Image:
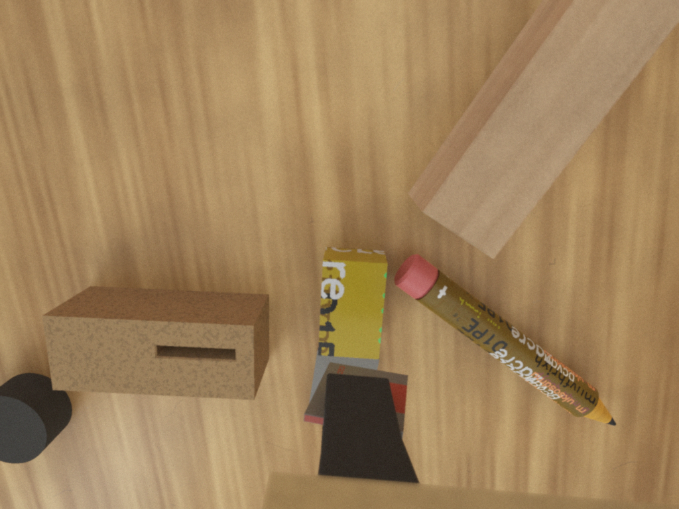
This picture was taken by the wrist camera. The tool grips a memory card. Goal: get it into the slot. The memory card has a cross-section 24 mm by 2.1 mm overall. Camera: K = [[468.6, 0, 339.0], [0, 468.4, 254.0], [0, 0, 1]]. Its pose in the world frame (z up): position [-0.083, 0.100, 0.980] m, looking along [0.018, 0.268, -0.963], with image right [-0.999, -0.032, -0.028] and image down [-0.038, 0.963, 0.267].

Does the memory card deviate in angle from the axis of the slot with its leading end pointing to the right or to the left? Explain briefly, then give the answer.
Leading end at (368, 371)
10 mm back along its center line: (364, 386)
If it were straight, that would be at (369, 389)
The difference has a component of 5.9 px to the left
At about 3.49 px/mm, that's 5.9 / 3.49 = 1.7 mm
Its tail end leans asin(1.7 / 10) = 10° that way, so its leading end points to the right
Answer: Right
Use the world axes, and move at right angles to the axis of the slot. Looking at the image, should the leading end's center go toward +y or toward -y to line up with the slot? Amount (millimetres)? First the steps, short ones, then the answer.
Move to the right ≈ -53.3 mm, along [-0.96, 0.27, 0.00]
Move away from the viewer ≈ 15.8 mm, along [0.27, 0.96, 0.00]
y: -53.3 × 0.27 + 15.8 × 0.96 = 0.8 mm
Answer: +y, 0.8 mm
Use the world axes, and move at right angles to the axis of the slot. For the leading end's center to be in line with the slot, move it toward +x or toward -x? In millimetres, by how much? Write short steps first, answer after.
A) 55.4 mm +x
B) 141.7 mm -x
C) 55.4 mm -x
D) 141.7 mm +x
Move to the right ≈ -53.3 mm, along [-0.96, 0.27, 0.00]
Move away from the viewer ≈ 15.8 mm, along [0.27, 0.96, 0.00]
x: -53.3 × -0.96 + 15.8 × 0.27 = 55.4 mm
Answer: A
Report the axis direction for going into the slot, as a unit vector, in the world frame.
[0.00, 0.00, -1.00]
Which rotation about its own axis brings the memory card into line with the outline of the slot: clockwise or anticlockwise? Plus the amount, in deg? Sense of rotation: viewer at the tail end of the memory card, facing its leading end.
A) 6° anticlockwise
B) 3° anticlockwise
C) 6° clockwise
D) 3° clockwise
B
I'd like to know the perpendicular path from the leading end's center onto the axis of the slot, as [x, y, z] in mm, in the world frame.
[55.6, 0.8, 0.0]
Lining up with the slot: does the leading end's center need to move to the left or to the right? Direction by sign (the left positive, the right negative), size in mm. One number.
53.3
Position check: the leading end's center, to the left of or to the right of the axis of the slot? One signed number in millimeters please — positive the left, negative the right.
-53.3
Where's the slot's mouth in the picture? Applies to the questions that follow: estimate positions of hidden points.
(195, 353)
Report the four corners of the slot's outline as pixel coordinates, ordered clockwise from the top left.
(155, 345), (235, 349), (235, 360), (156, 356)
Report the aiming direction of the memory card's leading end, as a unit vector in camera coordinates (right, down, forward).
[0.18, -0.17, 0.97]
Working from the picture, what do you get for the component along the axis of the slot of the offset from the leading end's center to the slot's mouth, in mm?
8.4 mm
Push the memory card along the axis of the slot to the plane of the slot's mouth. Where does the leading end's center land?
(367, 358)
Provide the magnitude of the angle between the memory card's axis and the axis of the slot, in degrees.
10°
